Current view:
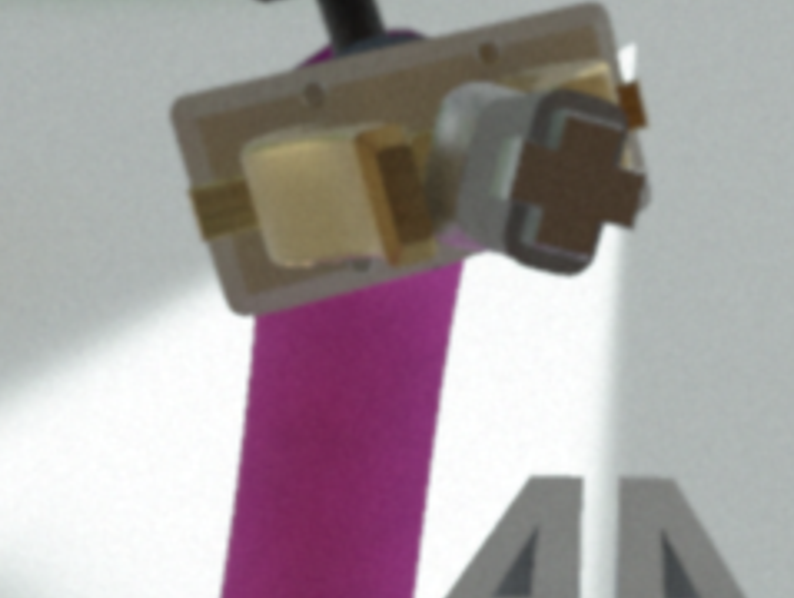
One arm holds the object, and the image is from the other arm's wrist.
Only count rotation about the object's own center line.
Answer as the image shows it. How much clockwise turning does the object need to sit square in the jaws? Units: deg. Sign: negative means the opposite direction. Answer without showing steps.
-29
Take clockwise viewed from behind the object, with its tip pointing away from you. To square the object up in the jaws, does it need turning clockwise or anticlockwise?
Clockwise
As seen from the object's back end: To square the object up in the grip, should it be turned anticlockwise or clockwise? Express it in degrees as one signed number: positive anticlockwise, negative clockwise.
-29
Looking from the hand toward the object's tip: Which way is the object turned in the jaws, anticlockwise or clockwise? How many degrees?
29° anticlockwise
